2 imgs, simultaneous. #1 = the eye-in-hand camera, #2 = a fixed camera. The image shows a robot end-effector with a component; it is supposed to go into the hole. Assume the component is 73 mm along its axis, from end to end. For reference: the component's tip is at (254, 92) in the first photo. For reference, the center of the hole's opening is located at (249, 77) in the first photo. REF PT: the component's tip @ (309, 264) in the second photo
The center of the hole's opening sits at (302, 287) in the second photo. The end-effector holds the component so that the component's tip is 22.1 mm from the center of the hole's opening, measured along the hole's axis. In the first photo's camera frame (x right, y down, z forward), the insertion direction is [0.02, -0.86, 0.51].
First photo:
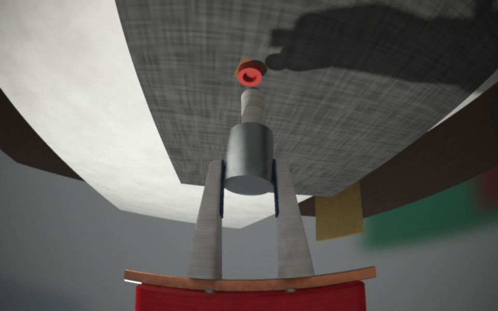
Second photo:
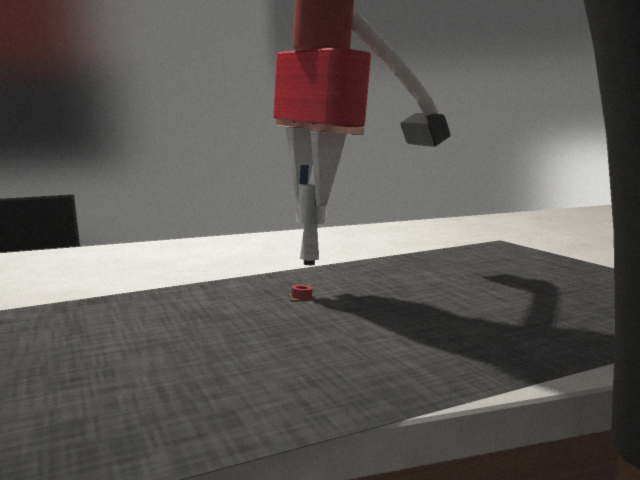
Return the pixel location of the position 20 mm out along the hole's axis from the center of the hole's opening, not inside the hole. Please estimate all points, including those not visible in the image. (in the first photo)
(249, 94)
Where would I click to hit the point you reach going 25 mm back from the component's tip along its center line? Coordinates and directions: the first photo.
(252, 118)
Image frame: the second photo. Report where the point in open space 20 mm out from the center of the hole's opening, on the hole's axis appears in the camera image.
(303, 266)
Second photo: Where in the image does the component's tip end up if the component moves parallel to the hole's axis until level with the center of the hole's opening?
(307, 287)
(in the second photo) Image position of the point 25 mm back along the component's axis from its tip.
(310, 237)
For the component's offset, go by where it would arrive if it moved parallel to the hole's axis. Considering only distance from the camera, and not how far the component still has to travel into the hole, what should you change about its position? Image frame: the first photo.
Move it farther from the camera
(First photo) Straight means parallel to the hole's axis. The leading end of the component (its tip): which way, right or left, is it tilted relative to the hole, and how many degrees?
Right, 2°
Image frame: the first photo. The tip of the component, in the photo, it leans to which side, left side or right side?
right
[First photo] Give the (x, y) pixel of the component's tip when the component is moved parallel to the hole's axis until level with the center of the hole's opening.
(254, 73)
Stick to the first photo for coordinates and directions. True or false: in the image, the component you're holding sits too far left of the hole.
False
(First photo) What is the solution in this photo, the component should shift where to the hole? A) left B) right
A
